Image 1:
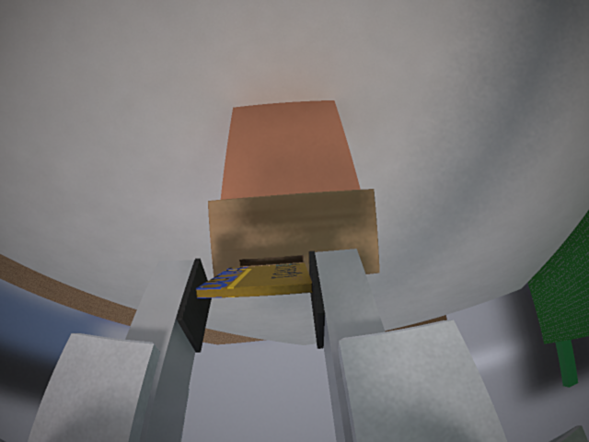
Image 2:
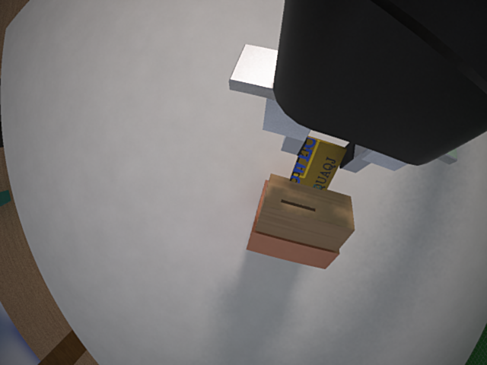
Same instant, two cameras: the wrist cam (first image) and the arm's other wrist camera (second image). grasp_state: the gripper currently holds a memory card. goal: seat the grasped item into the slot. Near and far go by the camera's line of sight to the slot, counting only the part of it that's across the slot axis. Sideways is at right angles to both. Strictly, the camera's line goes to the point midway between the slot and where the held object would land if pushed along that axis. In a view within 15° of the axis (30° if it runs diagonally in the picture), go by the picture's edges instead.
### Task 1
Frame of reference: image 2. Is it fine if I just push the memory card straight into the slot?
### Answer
Yes. It's lined up and straight, so guide it straight in.
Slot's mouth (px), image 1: (271, 261)
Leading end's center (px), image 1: (266, 268)
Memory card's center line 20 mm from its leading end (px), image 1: (259, 280)
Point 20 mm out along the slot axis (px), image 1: (266, 269)
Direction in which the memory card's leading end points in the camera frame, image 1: [-0.01, 0.03, 1.00]
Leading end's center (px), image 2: (308, 185)
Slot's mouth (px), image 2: (298, 205)
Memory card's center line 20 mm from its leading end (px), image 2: (319, 159)
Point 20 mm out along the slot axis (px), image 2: (308, 184)
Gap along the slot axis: 19 mm
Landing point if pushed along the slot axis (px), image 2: (298, 205)
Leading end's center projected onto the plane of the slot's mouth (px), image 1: (271, 261)
